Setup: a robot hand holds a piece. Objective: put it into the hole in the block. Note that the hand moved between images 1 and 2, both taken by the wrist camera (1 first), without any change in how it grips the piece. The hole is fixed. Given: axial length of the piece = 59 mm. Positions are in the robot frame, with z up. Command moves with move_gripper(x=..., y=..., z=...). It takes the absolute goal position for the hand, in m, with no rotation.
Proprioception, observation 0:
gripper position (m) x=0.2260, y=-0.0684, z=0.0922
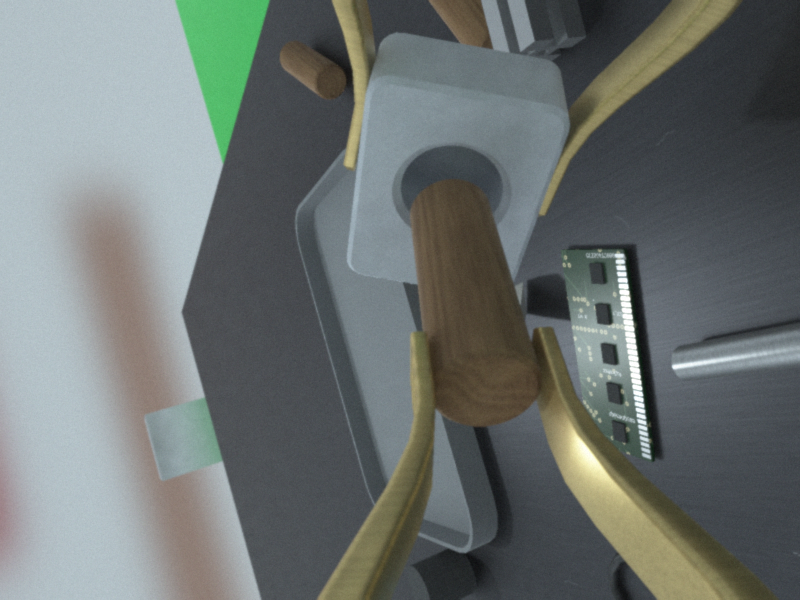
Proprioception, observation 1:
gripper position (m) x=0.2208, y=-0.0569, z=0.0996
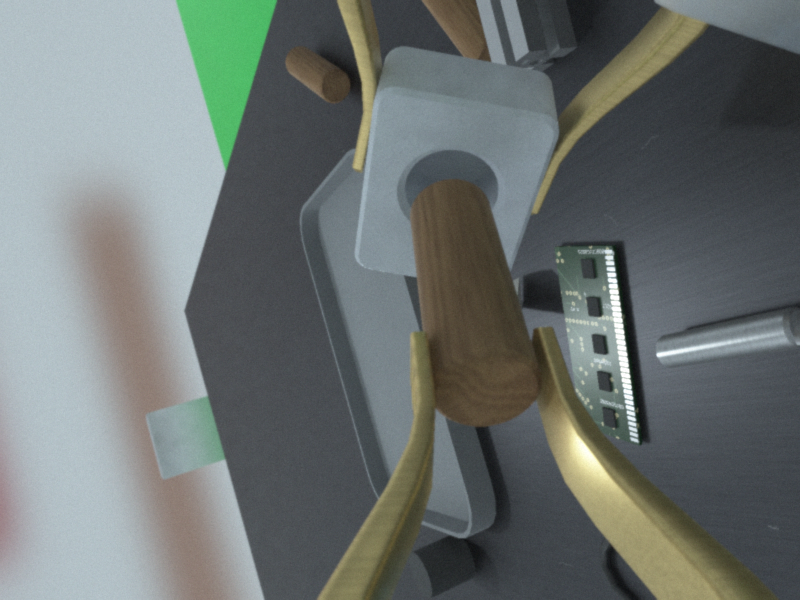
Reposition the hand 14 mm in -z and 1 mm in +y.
move_gripper(x=0.2208, y=-0.0559, z=0.0856)

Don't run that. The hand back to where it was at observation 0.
move_gripper(x=0.2260, y=-0.0684, z=0.0922)
